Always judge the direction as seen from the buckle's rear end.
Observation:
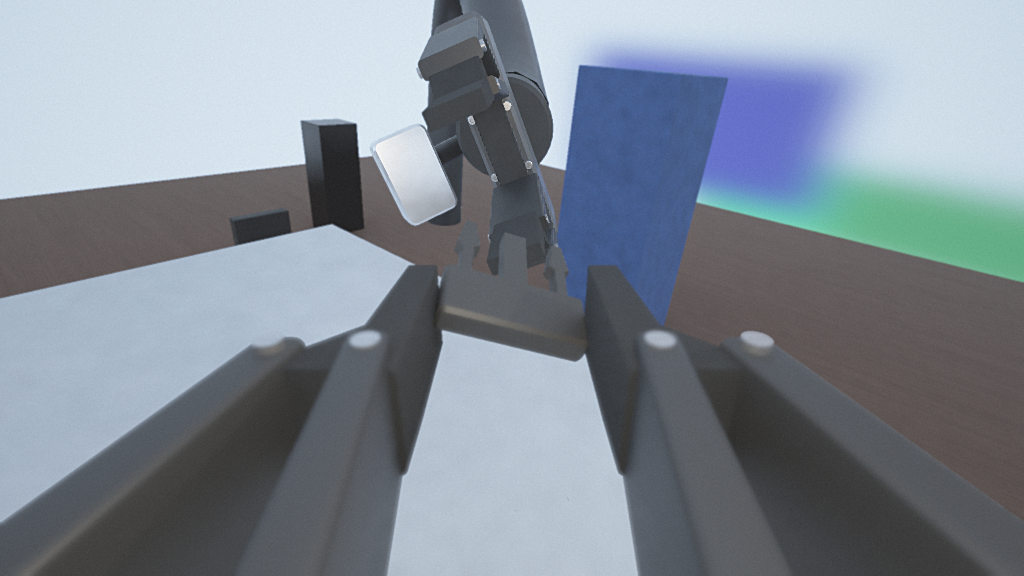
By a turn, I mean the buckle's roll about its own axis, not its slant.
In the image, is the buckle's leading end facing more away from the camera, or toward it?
away
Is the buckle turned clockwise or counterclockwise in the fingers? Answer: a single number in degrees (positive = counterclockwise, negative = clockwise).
-19
